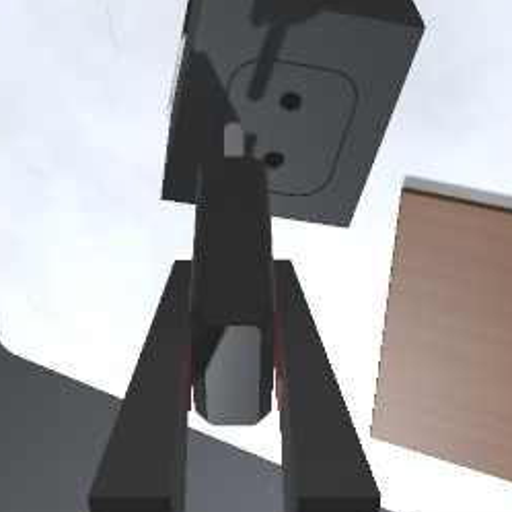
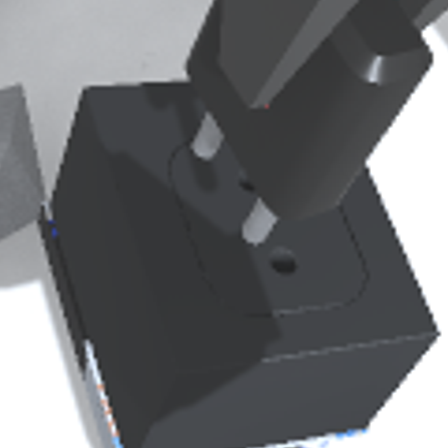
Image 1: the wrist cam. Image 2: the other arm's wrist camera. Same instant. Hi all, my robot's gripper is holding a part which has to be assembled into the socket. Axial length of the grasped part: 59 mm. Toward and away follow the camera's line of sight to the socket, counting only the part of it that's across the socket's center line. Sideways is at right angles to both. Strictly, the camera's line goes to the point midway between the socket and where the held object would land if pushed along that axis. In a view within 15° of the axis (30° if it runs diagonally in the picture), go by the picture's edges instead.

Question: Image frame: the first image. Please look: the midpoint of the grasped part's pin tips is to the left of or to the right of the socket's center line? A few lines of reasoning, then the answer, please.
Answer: Tip at [234, 158], socket at [282, 131]
Gap along the axis ≈ 13.0 mm
Pushed straight in, it lands at [233, 127]
Its miss has a component of 48.2 px to the left
Scale that way ≈ 3.85 px/mm
Offset = 48.2 / 3.85 = 12.5 mm
So: Left
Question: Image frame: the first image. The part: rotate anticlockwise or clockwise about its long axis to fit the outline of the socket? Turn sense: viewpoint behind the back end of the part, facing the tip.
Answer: Clockwise
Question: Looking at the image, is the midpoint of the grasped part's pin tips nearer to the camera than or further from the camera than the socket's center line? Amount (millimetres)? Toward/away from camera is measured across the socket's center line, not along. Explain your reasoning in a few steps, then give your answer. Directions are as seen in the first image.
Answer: The first image: tip at [234, 158], socket at [282, 131]
The second image: tip at [227, 191], socket at [267, 220]
Let g be the gap along the axis, d the offset away from the first image's camera, and s the offset to the right in the first image
s ≈ -12.5 mm
In the first image it looks 5.4 mm out along the axis: 0.59 g + 0.81 d + 0.05 s = 5.4
In the second image it looks 1.3 mm out along the axis: 0.65 g - 0.42 d + 0.63 s = 1.3
Solving: g = 12.9 mm, d = -1.9 mm
So: 1.9 mm nearer
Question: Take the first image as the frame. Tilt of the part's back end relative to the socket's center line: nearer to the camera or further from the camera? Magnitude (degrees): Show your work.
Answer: If it were straight, the part would be seen about 38° from end-on
It's seen about 41° from end-on
Its back end leans 41 - 38 = 3° further from the camera, so its tip points nearer to the camera
So: 3° further
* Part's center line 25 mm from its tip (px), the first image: [233, 235]
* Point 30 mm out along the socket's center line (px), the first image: [290, 209]
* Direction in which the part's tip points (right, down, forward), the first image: [0.02, -0.58, 0.82]
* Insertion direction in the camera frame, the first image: [0.00, -0.53, 0.85]
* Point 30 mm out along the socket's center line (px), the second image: [318, 121]
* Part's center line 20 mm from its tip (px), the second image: [262, 127]
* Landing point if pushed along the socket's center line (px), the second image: [208, 232]
